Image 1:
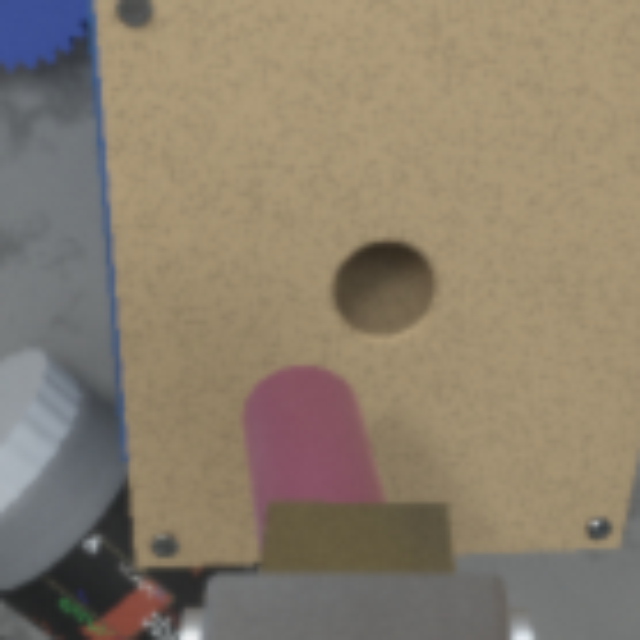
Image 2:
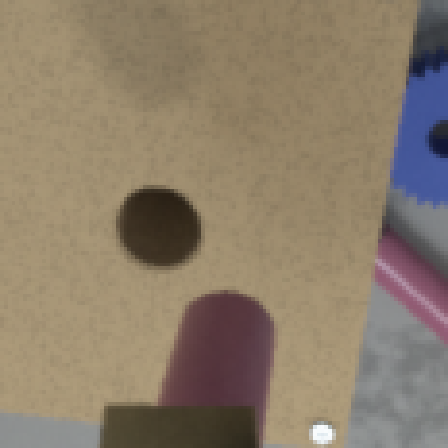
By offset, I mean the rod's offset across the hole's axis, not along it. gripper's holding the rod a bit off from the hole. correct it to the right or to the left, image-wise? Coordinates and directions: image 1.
to the right
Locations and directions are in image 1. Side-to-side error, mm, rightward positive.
-18 mm
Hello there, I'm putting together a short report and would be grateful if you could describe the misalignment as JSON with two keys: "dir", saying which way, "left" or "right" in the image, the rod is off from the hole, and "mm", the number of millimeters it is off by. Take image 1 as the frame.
{"dir": "left", "mm": 18}
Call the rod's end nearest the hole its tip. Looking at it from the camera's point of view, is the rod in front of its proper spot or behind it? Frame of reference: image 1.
front
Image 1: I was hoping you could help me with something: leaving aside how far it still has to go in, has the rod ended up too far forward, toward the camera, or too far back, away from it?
forward
